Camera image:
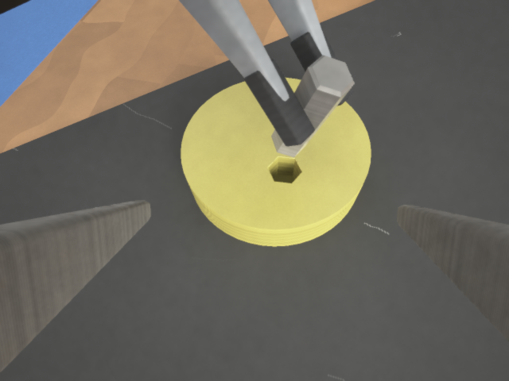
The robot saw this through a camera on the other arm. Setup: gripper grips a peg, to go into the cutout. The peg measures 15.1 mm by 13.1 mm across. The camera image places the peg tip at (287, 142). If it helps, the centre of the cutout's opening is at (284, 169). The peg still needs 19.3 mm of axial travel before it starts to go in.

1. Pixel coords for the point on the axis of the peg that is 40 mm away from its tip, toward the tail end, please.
(326, 83)
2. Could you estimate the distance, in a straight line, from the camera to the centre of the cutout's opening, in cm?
15.3 cm
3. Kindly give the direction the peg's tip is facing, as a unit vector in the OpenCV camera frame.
[-0.21, 0.31, 0.93]
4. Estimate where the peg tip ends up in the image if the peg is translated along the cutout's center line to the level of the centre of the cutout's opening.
(285, 167)
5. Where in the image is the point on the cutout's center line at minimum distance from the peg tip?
(286, 144)
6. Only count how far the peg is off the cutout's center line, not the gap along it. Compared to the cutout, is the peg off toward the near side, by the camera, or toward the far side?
Toward the far side, 1.0 mm.
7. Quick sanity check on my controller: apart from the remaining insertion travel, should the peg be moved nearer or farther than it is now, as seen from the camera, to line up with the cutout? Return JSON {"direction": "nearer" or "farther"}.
{"direction": "nearer"}
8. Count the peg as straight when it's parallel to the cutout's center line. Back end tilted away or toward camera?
toward
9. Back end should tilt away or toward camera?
away
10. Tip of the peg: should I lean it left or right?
Right.
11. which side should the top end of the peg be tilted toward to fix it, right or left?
left
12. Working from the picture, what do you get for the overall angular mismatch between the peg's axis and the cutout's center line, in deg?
18°
